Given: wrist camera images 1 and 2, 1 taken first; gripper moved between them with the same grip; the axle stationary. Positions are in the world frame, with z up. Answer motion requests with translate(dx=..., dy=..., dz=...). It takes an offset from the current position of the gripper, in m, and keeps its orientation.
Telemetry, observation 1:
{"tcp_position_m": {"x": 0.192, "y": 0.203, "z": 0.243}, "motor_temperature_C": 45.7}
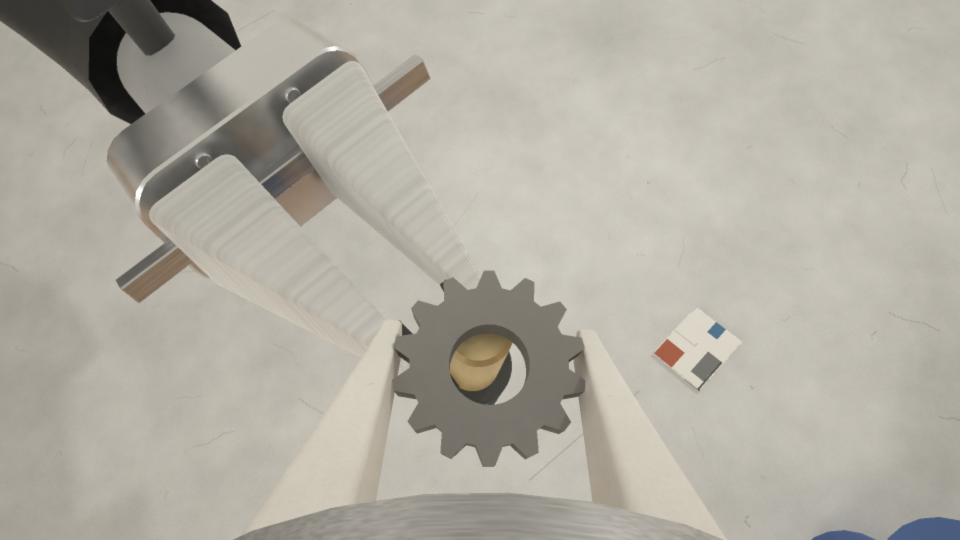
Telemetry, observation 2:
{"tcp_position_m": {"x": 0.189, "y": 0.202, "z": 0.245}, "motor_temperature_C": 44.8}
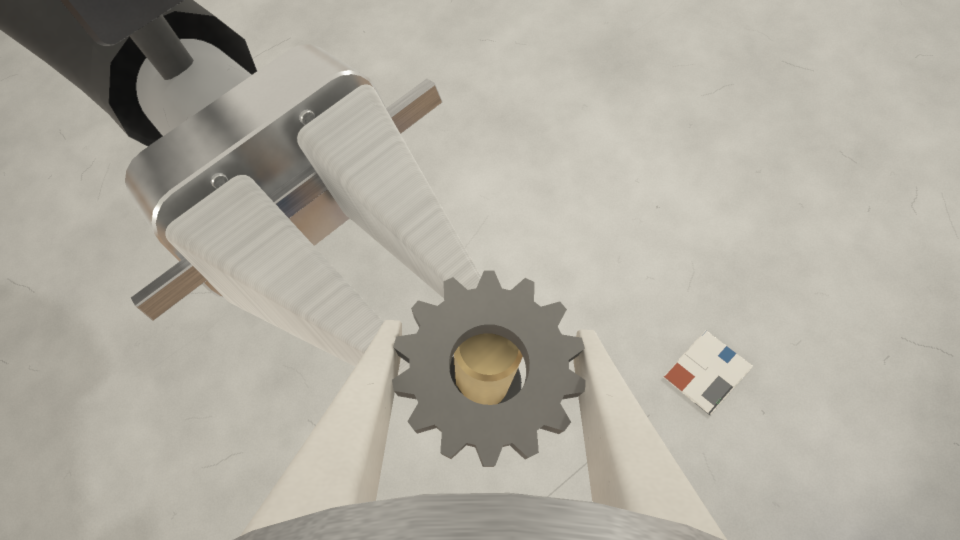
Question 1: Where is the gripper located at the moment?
{"x": 0.189, "y": 0.202, "z": 0.245}
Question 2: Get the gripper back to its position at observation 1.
translate(dx=0.003, dy=0.001, dz=-0.002)
